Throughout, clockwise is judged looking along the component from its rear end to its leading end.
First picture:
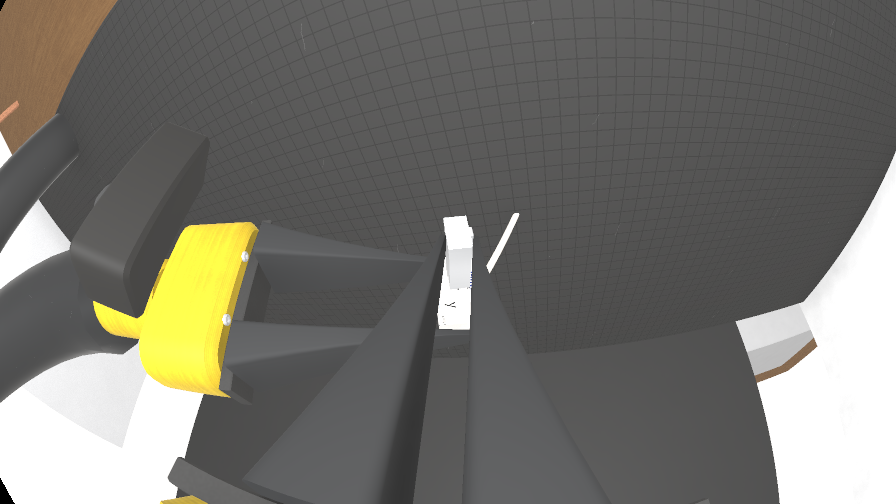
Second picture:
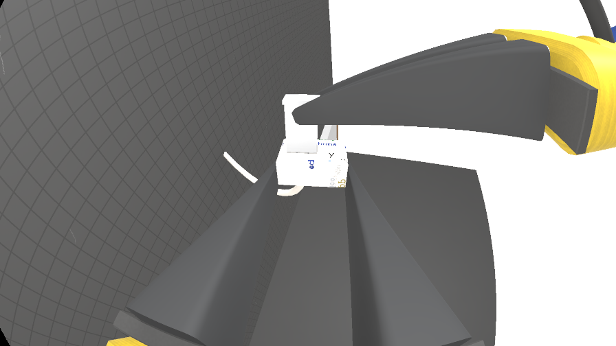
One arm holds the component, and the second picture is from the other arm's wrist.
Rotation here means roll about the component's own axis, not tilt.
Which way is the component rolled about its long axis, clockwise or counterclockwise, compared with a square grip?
counterclockwise
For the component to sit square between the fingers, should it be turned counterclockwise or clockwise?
clockwise
